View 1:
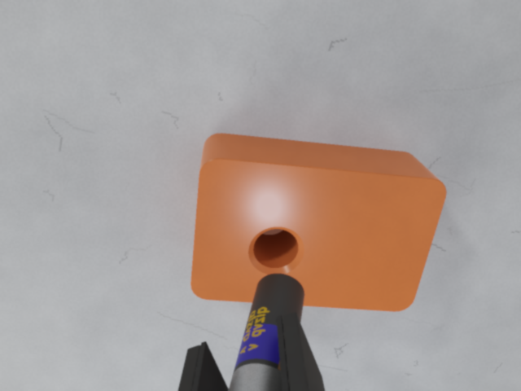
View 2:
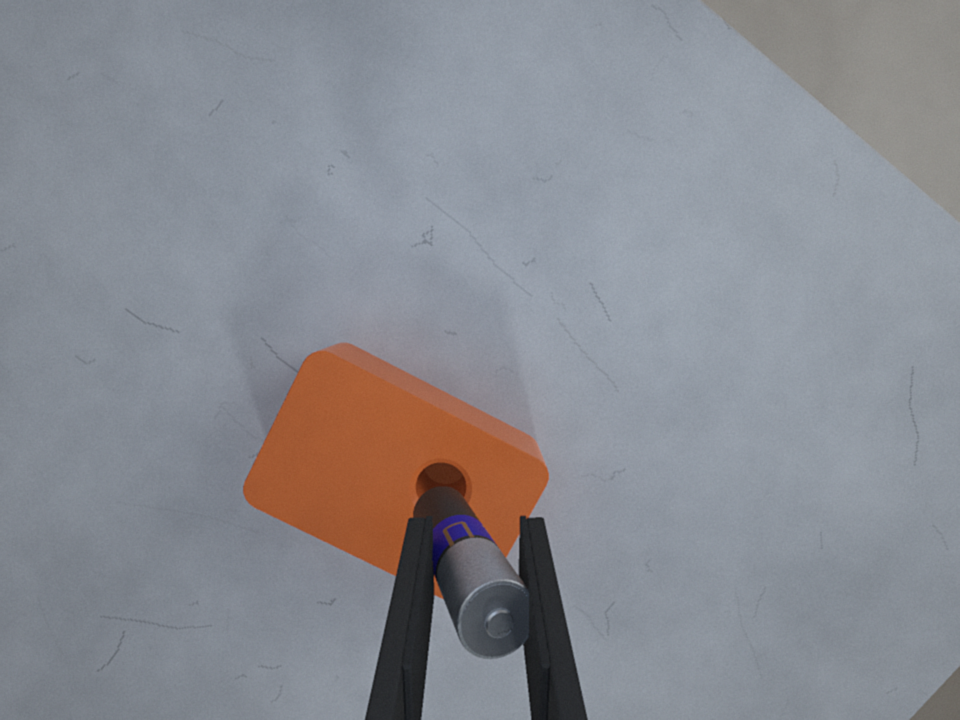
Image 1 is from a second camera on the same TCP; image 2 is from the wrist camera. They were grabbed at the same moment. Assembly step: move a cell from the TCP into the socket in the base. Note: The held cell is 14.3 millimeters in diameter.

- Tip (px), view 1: [280, 291]
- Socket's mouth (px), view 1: [276, 251]
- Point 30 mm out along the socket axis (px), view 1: [286, 308]
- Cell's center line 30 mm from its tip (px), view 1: [263, 376]
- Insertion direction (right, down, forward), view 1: [-0.06, -0.40, 0.91]
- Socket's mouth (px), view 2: [440, 489]
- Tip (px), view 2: [440, 512]
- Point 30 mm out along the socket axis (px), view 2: [432, 534]
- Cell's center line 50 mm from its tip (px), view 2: [498, 620]
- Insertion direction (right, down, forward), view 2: [-0.01, -0.12, 0.99]
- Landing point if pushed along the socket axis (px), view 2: [444, 485]
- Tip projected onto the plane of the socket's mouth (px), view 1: [274, 255]
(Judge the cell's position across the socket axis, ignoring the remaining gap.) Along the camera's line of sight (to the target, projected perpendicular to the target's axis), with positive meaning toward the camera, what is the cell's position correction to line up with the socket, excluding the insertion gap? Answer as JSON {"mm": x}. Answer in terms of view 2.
{"mm": -1.3}
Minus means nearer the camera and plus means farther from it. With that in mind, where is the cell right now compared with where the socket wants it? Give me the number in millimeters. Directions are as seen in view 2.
-1.3 mm
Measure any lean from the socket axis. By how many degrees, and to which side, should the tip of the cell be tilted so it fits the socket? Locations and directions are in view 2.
15° to the right
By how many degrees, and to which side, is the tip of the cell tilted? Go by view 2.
15° to the left
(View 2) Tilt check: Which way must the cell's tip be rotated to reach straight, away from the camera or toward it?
The tip must be rotated 4° toward the camera.
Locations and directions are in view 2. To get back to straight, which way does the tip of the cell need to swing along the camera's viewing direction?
Toward the camera
